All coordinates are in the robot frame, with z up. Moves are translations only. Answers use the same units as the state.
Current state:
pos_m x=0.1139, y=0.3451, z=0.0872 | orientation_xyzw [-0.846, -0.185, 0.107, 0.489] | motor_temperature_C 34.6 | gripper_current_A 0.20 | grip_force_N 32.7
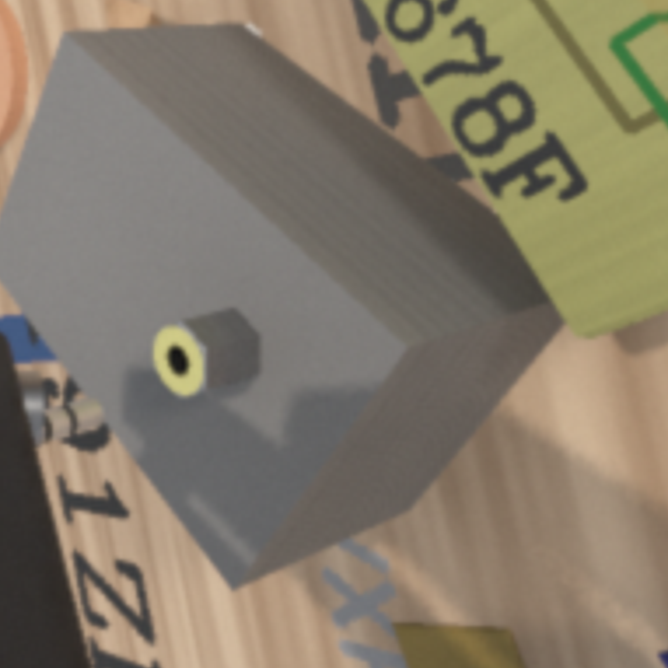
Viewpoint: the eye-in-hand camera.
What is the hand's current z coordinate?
0.0872
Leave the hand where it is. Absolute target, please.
x=0.1139, y=0.3451, z=0.0872
